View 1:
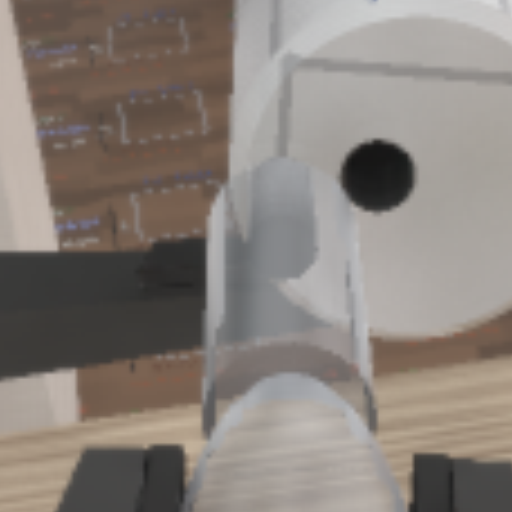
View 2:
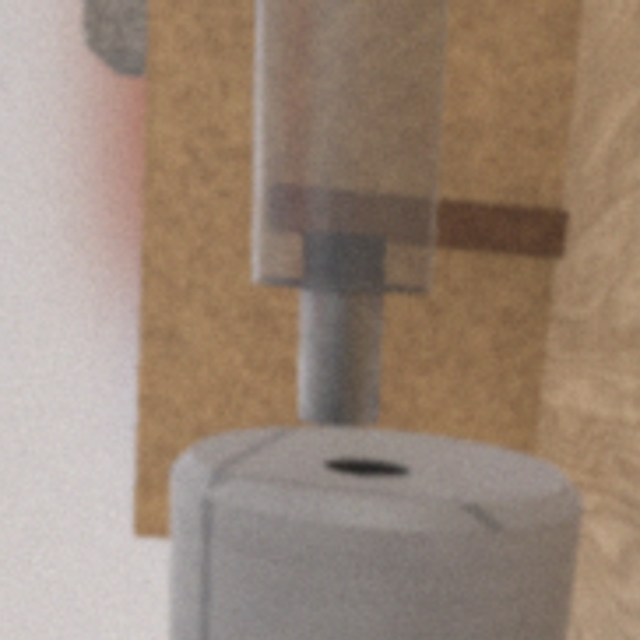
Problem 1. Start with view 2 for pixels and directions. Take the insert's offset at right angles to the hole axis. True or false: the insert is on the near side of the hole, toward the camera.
True
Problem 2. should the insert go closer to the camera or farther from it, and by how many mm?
farther from the camera, 7.7 mm
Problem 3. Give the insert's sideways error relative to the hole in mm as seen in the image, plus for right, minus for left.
-2.1 mm
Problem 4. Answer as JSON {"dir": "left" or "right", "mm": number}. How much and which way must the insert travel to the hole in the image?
{"dir": "right", "mm": 2.1}
